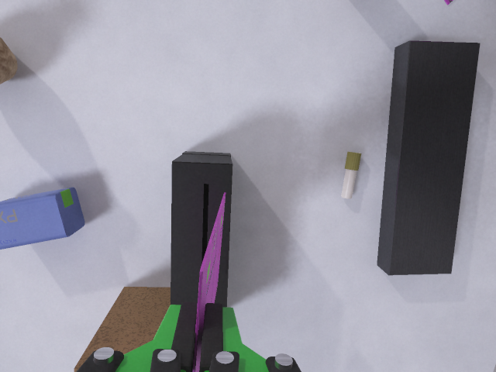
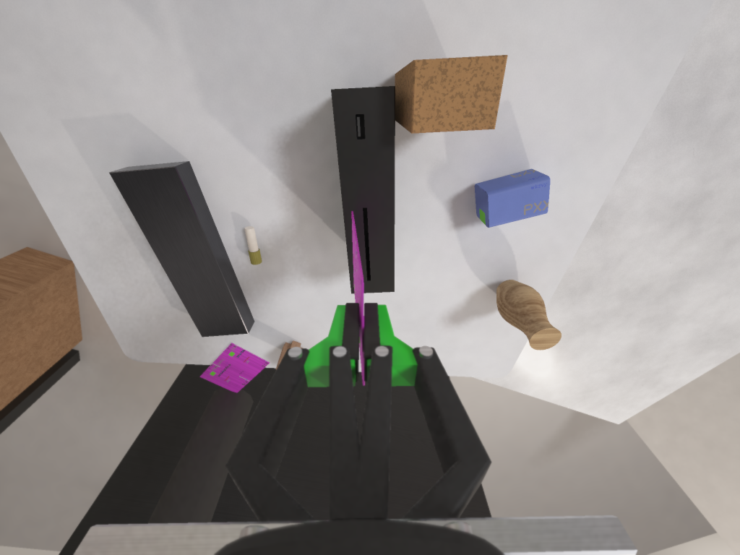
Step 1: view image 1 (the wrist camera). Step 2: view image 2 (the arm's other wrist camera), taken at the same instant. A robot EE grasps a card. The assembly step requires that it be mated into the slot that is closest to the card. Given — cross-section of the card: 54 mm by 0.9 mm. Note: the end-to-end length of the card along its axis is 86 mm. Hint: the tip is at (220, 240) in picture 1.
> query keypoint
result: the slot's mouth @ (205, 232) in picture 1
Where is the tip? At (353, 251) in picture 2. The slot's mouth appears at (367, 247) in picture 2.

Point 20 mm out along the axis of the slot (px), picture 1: (203, 244)
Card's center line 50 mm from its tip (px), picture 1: (209, 288)
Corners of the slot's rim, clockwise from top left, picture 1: (203, 183), (208, 183), (206, 278), (201, 278)
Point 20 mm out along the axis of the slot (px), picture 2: (367, 261)
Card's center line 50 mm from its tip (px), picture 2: (357, 291)
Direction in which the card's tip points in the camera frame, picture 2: [-0.10, -0.48, 0.87]
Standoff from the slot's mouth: 8.4 mm
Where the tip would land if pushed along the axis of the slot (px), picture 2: (353, 245)
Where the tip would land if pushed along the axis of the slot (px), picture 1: (220, 235)
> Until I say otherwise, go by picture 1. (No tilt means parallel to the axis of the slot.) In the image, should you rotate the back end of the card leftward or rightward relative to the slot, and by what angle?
Rightward, 5°
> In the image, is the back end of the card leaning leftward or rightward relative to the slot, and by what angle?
Leftward, 5°
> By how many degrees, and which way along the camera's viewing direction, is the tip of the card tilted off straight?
4° toward the camera
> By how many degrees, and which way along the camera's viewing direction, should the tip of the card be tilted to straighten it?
4° away from the camera
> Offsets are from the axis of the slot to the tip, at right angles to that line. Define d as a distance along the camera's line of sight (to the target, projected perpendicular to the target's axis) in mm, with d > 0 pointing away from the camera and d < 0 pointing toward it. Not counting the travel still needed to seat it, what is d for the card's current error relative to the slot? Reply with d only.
1.2
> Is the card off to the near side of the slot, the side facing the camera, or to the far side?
far
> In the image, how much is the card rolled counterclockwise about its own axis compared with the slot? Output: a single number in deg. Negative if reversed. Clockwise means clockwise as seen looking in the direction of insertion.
-3
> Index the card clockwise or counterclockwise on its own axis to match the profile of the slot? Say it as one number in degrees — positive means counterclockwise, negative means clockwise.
3
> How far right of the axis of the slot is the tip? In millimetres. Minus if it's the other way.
9.1
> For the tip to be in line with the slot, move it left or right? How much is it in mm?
Left, 9.1 mm
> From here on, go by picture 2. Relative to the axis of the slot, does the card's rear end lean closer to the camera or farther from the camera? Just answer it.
Closer
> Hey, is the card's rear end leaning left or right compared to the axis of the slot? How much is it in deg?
Right, 4 degrees
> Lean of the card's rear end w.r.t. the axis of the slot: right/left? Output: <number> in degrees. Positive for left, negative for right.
-4
